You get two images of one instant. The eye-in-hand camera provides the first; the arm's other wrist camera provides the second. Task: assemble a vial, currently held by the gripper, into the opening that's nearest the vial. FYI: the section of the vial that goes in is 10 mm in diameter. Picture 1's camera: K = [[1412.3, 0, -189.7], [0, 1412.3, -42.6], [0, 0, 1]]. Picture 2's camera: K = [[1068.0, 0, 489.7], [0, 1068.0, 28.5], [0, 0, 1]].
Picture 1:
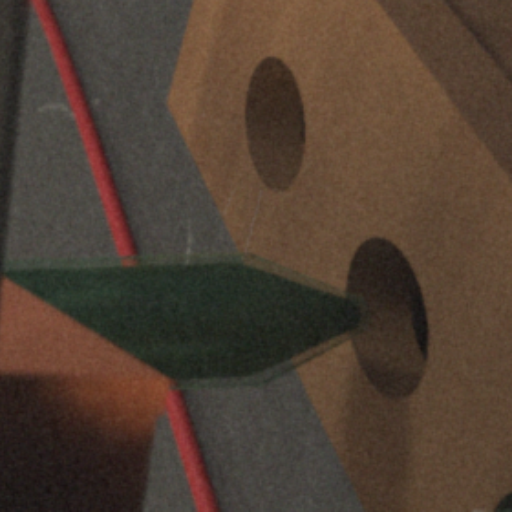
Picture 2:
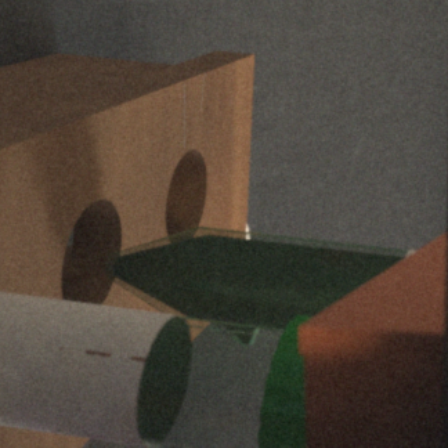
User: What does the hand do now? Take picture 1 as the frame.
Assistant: It's lined up and straight, so guide it straight in.
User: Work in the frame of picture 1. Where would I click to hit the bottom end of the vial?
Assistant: (362,313)
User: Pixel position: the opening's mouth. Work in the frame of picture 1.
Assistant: (384,317)
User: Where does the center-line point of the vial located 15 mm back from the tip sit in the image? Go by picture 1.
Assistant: (176,321)
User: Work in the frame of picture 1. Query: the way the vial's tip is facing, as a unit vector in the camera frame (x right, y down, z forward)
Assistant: [0.99, -0.01, 0.12]
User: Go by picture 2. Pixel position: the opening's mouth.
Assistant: (93,258)
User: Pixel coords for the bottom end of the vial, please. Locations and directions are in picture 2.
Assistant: (110,265)
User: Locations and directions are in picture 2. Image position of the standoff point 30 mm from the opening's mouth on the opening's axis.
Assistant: (376,294)
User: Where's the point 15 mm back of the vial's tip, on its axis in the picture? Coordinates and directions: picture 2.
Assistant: (250,282)
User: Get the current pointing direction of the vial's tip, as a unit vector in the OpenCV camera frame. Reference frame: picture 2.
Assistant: [-0.99, -0.08, 0.13]
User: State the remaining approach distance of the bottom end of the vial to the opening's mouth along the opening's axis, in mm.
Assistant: 2.0 mm
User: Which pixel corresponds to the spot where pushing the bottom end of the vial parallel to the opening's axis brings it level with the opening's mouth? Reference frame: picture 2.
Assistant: (92,263)
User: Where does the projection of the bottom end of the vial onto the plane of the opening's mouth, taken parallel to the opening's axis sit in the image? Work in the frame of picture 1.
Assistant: (386,313)
